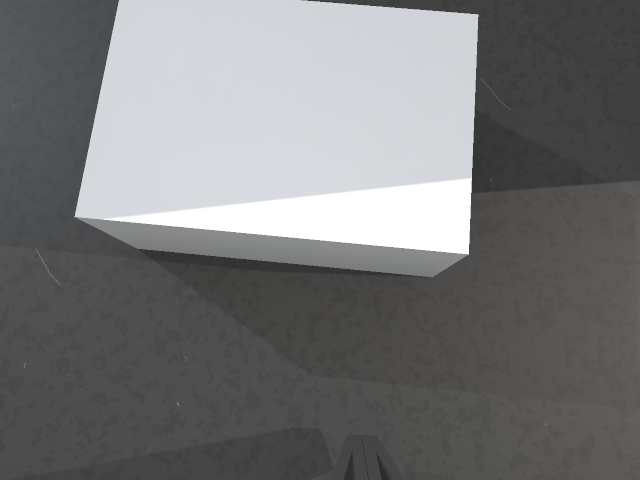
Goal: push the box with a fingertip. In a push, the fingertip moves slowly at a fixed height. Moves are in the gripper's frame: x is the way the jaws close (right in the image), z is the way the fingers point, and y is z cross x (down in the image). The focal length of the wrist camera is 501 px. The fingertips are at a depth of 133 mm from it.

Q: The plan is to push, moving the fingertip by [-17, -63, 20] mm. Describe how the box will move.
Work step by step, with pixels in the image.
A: The push goes from [360, 455] to [304, 214].
In the image, it goes mostly up.
The center of mass is at [290, 143]. Projected to the push's height, it's at [292, 156].
The push's line passes through the center of mass.
Pushing up, through the center of mass, slides it with almost no turn.
Answer: It slides along with almost no turn.

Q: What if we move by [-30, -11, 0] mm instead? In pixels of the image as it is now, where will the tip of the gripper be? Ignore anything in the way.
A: [250, 414]

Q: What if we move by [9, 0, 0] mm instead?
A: [394, 456]

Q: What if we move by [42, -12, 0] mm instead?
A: [521, 418]

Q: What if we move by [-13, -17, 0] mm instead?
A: [313, 390]
